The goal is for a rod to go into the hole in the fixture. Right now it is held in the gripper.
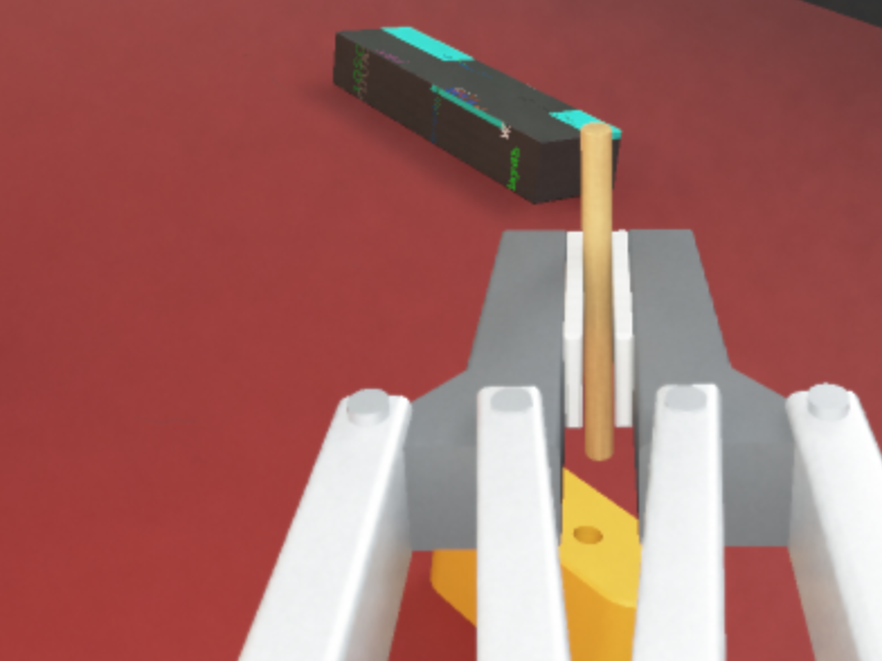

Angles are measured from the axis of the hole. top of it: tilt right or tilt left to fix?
right
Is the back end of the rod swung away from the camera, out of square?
No
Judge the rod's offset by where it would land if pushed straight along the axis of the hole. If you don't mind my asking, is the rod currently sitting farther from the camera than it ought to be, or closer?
closer
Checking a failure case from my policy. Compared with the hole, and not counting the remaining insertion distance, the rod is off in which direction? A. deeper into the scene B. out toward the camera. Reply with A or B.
B
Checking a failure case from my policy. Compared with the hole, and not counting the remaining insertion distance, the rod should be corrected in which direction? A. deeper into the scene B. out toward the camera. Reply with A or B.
A
